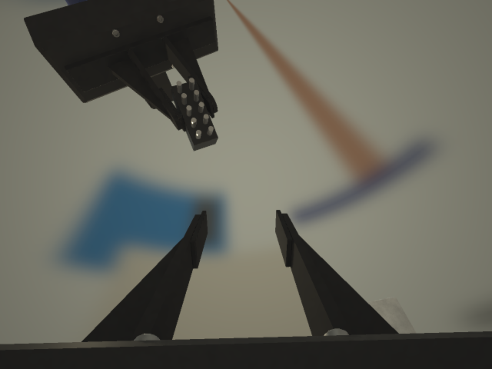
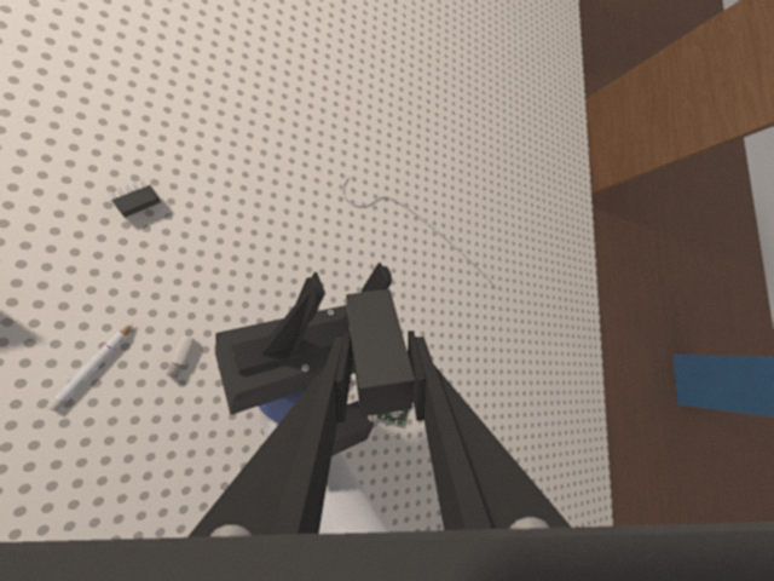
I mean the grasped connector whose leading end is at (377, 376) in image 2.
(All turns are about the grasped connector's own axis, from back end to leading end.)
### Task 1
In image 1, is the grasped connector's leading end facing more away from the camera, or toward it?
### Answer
Toward

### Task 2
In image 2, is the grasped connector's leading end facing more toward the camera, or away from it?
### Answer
Away

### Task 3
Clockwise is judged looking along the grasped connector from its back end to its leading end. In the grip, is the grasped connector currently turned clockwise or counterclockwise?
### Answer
Counterclockwise
